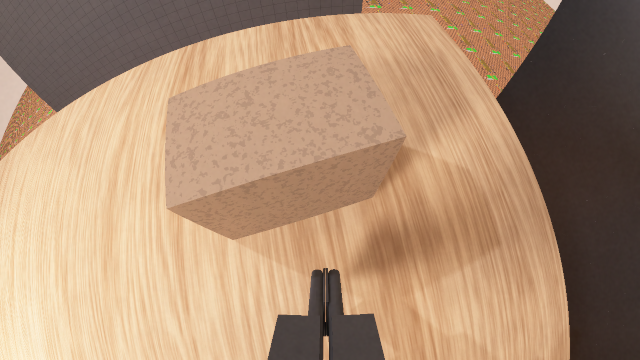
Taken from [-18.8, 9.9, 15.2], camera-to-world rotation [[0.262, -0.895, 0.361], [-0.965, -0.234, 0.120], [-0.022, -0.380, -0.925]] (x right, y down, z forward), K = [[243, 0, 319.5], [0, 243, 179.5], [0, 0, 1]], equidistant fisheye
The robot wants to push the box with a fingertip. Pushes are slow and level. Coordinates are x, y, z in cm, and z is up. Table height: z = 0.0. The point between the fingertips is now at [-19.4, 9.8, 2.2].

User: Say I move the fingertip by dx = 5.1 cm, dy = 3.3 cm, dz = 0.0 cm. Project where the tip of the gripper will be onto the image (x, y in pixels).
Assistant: [293, 183]

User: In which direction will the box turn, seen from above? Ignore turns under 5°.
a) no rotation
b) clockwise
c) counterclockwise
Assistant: a

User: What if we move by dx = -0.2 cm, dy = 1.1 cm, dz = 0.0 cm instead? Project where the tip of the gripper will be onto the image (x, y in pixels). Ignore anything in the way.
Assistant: [303, 283]

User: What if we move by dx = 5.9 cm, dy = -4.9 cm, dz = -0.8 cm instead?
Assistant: [425, 207]

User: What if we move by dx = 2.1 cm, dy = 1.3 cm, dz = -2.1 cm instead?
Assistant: [314, 246]

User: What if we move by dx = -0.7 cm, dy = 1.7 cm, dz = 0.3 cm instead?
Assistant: [290, 289]

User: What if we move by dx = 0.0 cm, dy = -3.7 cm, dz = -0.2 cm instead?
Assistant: [391, 299]
